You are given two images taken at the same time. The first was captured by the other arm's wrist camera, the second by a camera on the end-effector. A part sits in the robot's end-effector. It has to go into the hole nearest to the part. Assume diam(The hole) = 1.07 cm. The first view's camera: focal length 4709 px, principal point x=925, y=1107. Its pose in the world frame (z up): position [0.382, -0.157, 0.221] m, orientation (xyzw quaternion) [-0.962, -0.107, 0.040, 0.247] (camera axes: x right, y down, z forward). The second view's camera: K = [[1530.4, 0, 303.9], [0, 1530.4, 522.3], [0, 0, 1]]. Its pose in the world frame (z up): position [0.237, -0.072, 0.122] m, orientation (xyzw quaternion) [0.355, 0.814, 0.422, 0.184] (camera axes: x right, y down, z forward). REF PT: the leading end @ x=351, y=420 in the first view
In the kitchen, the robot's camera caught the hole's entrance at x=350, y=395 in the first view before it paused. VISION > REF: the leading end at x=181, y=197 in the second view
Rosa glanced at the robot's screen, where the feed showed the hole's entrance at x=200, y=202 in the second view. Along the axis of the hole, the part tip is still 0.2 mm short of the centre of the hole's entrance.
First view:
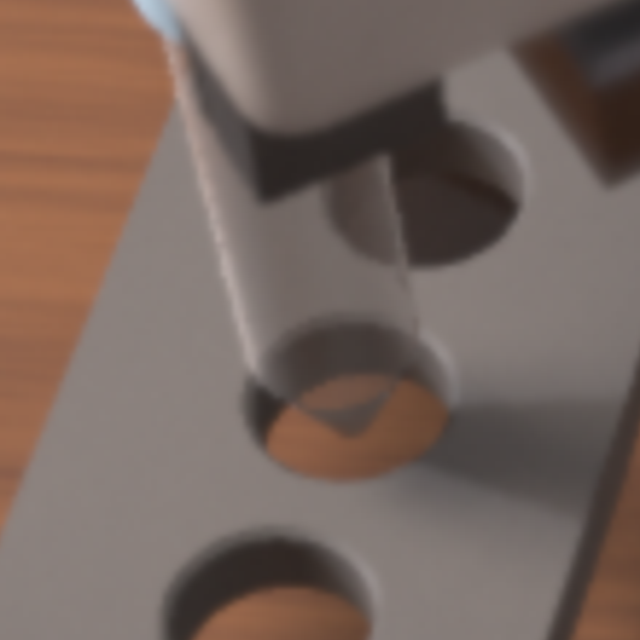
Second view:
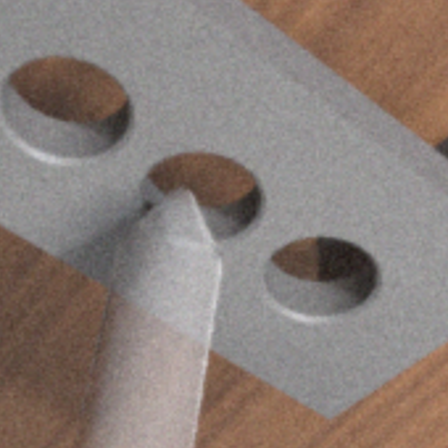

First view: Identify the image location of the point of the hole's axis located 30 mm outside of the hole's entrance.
x=268, y=10

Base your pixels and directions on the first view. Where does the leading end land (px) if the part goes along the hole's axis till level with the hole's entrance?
x=351, y=423

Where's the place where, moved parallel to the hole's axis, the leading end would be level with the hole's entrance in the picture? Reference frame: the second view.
x=181, y=195

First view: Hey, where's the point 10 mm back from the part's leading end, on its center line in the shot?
x=326, y=314

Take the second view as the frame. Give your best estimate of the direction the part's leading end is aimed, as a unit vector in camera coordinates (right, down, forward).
[0.08, -0.80, 0.60]

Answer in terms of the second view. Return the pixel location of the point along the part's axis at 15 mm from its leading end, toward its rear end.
x=158, y=319

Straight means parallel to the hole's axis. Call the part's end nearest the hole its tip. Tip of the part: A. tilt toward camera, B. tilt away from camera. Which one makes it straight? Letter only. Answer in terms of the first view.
A

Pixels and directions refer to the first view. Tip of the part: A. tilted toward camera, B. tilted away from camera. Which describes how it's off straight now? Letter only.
B

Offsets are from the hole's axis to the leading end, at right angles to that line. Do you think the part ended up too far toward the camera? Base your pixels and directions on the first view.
Yes

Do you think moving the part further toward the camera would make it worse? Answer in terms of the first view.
Yes

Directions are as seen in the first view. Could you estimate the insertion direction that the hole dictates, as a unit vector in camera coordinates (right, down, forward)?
[0.02, 0.48, 0.88]
